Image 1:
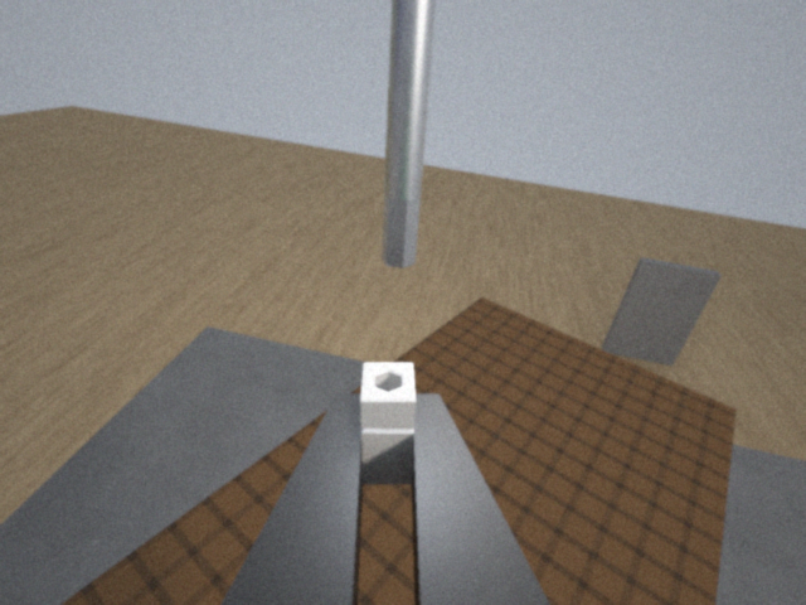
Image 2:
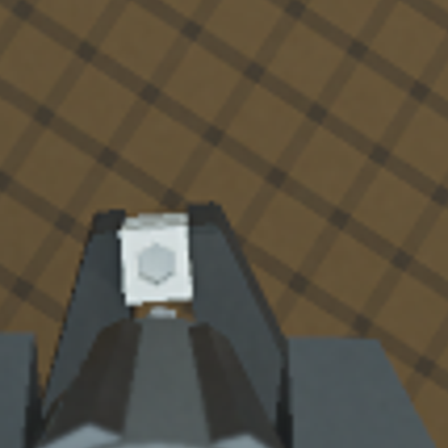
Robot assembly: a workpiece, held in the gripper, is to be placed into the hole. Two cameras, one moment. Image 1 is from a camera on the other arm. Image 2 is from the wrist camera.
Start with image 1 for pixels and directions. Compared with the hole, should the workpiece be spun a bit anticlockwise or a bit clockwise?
clockwise
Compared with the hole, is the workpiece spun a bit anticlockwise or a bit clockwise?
anticlockwise
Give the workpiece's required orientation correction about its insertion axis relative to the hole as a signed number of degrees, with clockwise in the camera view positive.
14°
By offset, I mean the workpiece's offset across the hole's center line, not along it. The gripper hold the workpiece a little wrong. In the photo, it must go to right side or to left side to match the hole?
Left side
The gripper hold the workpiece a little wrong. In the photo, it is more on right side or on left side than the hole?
Right side
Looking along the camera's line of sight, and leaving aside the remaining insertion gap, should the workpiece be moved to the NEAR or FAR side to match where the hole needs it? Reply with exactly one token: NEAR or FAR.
FAR
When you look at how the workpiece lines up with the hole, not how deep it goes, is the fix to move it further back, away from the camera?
Yes
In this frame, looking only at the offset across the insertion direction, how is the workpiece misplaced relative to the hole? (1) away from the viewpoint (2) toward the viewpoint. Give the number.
2
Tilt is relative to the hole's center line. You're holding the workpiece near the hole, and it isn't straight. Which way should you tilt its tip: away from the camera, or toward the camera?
away
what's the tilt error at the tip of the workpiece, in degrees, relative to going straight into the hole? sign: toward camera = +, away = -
+4°
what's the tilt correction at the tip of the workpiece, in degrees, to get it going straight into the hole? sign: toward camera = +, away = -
-4°
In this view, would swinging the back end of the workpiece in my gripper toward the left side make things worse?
No
